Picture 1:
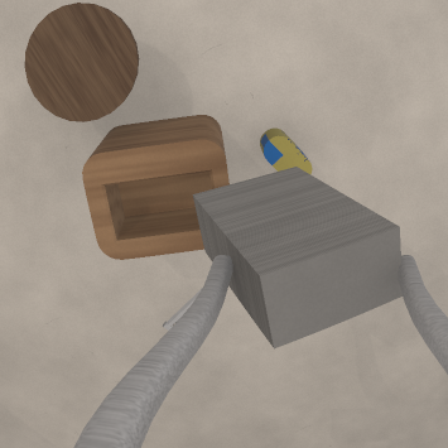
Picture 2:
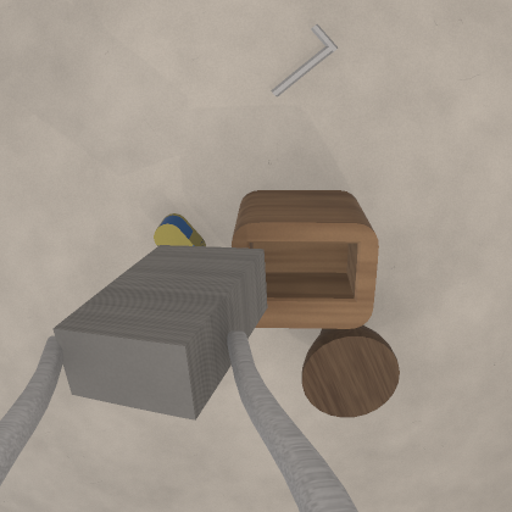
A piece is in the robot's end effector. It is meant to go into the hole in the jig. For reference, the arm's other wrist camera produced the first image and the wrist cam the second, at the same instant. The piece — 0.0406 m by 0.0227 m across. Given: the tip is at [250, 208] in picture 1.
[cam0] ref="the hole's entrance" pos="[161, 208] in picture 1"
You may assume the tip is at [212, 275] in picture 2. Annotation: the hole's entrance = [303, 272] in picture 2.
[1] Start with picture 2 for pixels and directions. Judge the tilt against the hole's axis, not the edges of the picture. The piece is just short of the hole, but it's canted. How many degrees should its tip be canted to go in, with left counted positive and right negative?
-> +15°

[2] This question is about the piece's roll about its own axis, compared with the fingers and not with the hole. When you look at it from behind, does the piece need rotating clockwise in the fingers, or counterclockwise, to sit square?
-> clockwise

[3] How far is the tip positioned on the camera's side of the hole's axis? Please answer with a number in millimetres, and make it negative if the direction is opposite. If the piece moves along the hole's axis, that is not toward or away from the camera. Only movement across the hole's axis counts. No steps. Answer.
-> -1.2

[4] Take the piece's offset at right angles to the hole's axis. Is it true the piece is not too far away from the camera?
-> No

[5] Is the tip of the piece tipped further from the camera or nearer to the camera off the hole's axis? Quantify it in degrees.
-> 1° nearer

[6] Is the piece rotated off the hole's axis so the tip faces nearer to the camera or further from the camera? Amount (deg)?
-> 1° nearer

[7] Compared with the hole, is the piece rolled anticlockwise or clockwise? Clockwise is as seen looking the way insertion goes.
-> Anticlockwise

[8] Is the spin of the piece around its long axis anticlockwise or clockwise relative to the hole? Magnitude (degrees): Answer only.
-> 3° anticlockwise

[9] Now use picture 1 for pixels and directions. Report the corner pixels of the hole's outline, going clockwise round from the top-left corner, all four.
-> [104, 186], [209, 172], [218, 228], [116, 241]

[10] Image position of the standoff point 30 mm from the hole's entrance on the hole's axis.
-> [155, 241]

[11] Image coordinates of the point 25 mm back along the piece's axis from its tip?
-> [277, 233]

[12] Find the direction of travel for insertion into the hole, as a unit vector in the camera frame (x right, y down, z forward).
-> [-0.21, -0.26, 0.94]

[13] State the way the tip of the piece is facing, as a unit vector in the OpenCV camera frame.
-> [-0.45, -0.23, 0.86]

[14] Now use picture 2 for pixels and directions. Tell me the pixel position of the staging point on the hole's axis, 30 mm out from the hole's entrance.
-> [307, 309]

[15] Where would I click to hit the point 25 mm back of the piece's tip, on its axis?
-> [184, 305]

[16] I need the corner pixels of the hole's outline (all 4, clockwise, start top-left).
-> [249, 243], [358, 244], [354, 299], [251, 298]

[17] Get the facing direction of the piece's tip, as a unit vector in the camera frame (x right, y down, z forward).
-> [0.44, -0.48, 0.76]

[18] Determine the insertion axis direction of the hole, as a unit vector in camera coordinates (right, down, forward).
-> [0.19, -0.50, 0.84]

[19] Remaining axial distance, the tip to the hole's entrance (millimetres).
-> 7.9 mm

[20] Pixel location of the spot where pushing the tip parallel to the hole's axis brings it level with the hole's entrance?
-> [215, 267]

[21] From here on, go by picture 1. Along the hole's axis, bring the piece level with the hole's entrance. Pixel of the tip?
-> [249, 201]

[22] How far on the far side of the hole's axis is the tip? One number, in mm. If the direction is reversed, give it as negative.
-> -2.1
